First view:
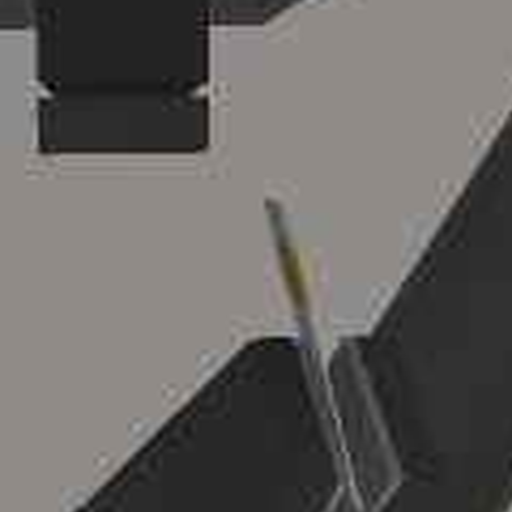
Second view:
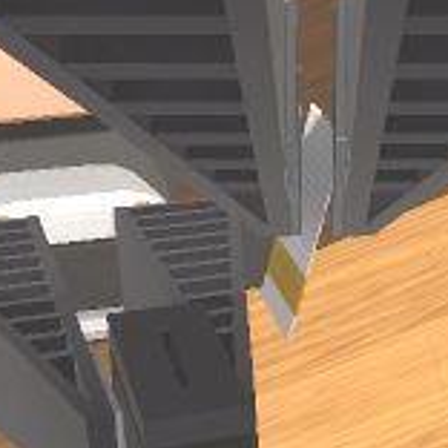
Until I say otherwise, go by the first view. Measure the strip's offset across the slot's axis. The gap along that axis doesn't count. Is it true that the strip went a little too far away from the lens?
Yes
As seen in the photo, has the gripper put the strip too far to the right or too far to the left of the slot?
It has put it too far to the right.
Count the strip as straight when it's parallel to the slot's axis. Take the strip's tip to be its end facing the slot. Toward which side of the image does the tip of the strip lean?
Left
